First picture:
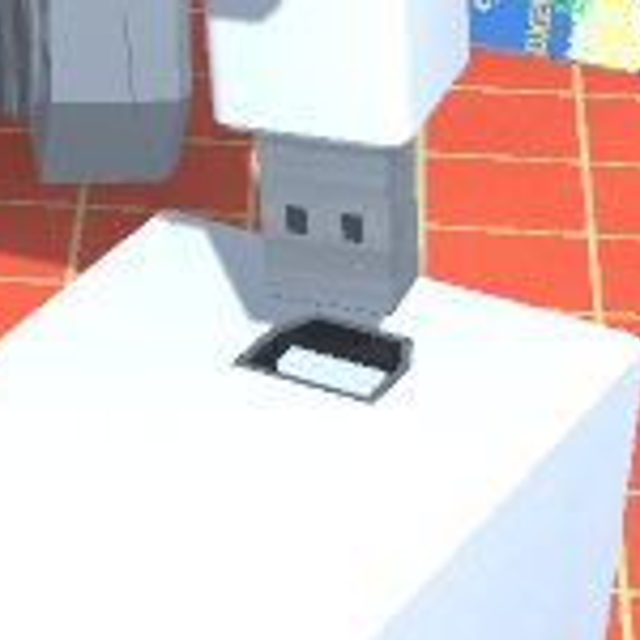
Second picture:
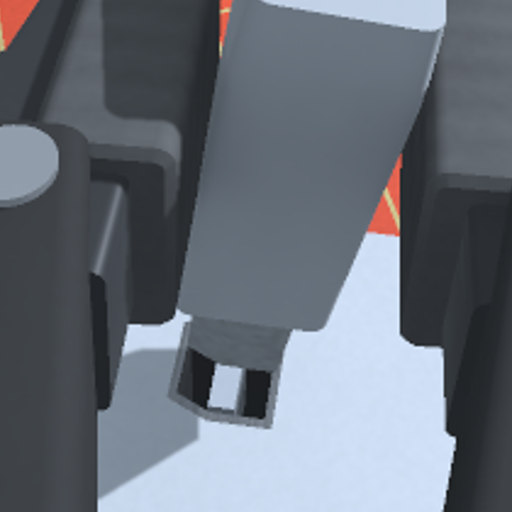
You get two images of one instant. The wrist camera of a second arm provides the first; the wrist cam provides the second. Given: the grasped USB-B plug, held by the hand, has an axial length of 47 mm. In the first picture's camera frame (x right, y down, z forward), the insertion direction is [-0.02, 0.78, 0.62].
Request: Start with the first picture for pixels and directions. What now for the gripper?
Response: Tilt the grasped USB-B plug's tail end 7° right and 5° to the far side, pivoting on its lower end. Turn it 4° clockwise, as seen from its tail end. Move the grasped USB-B plug 0.8 mm left and 0.8 mm to the far side. Then push it straight in.
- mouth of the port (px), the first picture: [333, 355]
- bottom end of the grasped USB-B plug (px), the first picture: [353, 276]
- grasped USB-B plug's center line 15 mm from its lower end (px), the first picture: [339, 47]
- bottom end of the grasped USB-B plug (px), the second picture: [236, 318]
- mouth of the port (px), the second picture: [228, 365]
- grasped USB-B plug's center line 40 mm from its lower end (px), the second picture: [329, 20]
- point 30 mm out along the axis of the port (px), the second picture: [233, 140]
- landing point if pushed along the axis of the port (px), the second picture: [235, 355]
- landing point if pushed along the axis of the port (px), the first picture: [345, 361]
